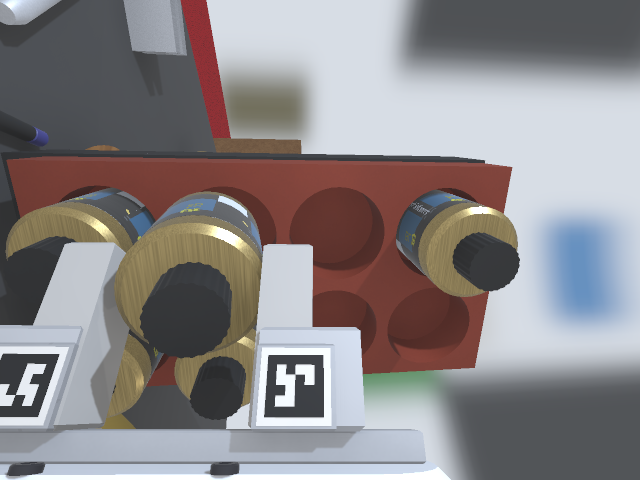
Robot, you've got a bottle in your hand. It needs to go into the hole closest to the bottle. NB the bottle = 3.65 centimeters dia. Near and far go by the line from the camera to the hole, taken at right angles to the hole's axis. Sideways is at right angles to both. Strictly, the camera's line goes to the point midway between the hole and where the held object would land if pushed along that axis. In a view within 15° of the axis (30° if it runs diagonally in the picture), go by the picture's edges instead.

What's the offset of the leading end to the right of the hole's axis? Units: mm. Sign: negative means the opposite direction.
-4.8
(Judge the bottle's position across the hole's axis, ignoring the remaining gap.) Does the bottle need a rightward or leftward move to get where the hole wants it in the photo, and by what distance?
Rightward, 4.8 mm
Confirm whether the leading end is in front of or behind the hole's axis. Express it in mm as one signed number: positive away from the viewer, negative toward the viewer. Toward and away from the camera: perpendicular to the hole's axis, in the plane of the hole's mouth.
-0.8
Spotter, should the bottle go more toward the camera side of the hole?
No
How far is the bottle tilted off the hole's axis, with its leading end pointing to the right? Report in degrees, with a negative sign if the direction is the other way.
-6
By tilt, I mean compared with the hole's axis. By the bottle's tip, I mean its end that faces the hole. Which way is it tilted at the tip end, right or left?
left
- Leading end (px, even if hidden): (210,237)
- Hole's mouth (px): (226,236)
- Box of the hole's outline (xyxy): [174, 186, 276, 281]
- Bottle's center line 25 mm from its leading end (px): (204,261)
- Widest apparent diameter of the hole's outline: 103 px
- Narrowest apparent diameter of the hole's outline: 94 px
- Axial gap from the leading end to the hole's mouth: 13.2 mm
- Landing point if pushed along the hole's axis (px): (217,228)
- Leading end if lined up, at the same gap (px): (221,246)
